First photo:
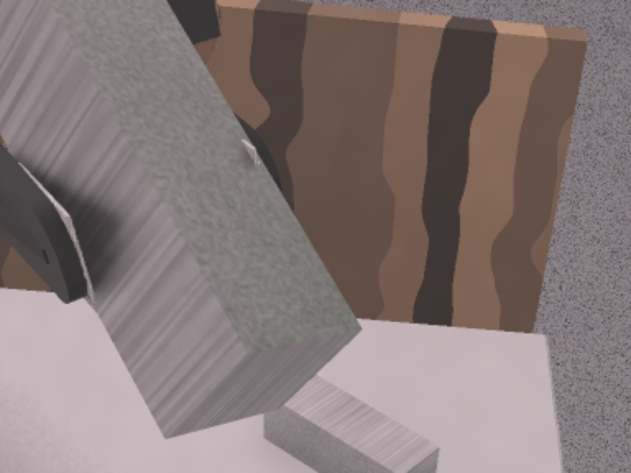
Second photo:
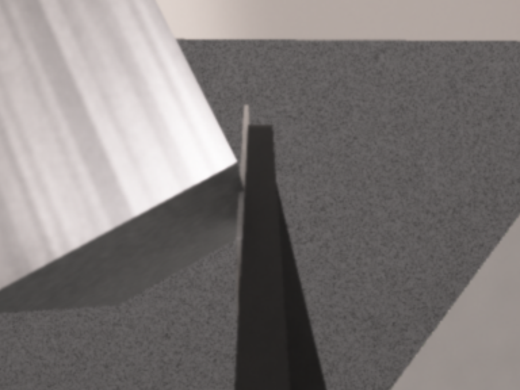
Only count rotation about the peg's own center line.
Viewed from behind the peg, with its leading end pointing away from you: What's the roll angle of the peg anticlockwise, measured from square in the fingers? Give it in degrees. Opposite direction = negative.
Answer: 28
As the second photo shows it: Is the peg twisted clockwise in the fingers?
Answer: no
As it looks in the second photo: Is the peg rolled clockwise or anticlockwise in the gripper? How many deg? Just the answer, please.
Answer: 28 degrees anticlockwise
